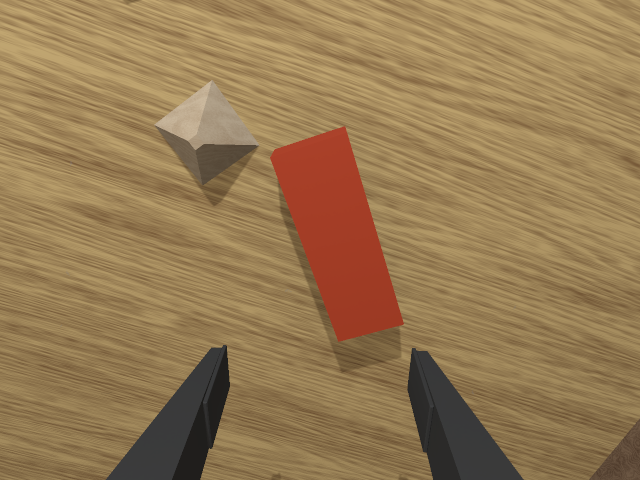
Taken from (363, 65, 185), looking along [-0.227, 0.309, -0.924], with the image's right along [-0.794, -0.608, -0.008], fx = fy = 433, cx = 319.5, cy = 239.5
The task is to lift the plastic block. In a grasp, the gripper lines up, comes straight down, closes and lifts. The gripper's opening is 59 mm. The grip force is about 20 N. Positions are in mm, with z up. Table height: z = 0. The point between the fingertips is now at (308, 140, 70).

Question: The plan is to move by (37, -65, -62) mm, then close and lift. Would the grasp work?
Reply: No

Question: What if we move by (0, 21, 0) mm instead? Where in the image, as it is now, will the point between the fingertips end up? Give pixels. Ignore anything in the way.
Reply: (281, 407)

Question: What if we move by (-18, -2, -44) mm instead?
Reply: (355, 317)
